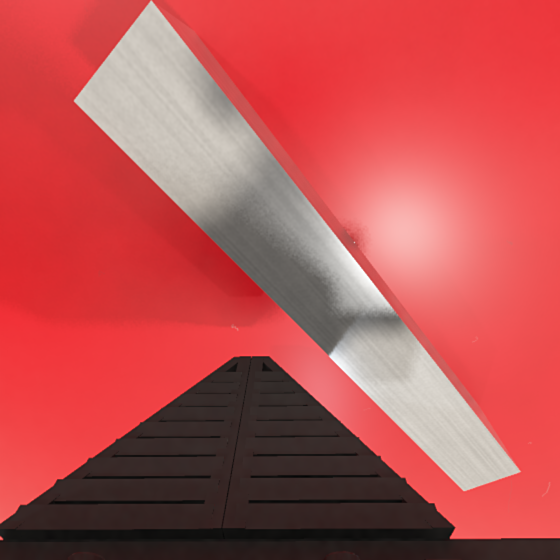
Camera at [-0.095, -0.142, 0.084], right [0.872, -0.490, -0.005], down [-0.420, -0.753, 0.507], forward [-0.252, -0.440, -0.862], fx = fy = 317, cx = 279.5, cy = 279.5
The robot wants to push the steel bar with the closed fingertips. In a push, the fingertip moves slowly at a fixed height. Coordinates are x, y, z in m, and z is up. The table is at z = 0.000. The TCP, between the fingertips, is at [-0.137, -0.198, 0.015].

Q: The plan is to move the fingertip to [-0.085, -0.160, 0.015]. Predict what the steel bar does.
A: It slides, and turns clockwise by about 30° (seen from above).

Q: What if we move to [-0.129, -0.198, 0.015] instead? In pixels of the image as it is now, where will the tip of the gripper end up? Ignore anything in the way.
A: [275, 353]

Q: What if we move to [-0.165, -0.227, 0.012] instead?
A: [227, 434]

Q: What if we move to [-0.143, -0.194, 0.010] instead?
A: [229, 349]
